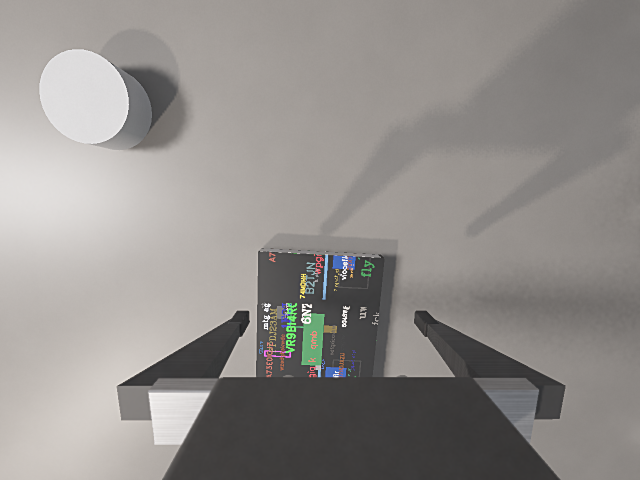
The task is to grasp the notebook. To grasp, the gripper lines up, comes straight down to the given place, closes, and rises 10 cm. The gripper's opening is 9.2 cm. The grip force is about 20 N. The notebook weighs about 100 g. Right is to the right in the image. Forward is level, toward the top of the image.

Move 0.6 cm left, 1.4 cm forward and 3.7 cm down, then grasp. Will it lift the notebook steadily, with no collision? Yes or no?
Yes

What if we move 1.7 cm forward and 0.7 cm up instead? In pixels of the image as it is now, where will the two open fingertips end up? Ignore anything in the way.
(244, 292) and (421, 293)

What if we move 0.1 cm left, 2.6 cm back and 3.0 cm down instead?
(261, 331) and (394, 331)
